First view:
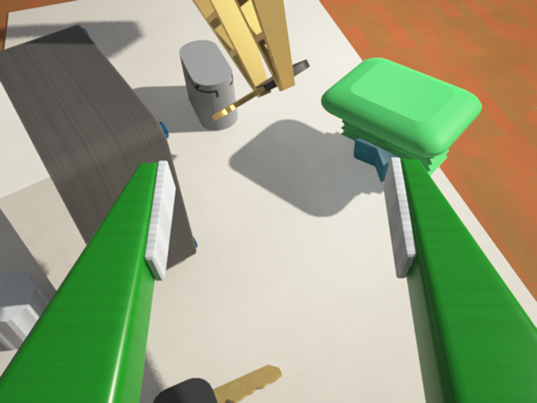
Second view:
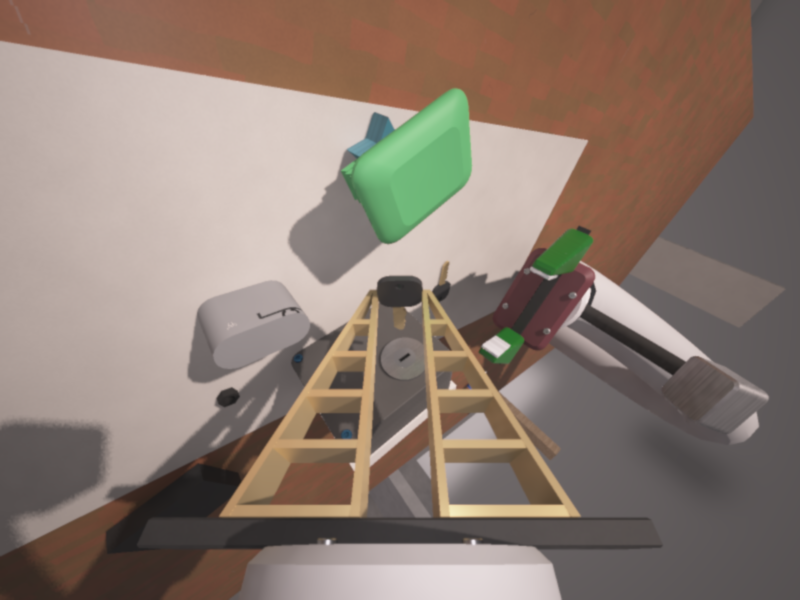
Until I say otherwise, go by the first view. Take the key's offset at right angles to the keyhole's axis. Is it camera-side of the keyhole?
No.
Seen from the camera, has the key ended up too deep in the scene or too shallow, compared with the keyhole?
Too deep
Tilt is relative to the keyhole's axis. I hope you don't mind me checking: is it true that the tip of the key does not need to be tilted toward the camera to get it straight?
No
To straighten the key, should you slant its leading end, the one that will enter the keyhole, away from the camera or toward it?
toward
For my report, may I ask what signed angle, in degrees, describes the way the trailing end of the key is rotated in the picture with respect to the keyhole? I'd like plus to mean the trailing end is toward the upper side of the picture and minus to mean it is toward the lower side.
+7.0°
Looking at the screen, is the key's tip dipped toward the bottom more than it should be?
Yes
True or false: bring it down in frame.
False
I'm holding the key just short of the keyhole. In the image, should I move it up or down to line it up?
up
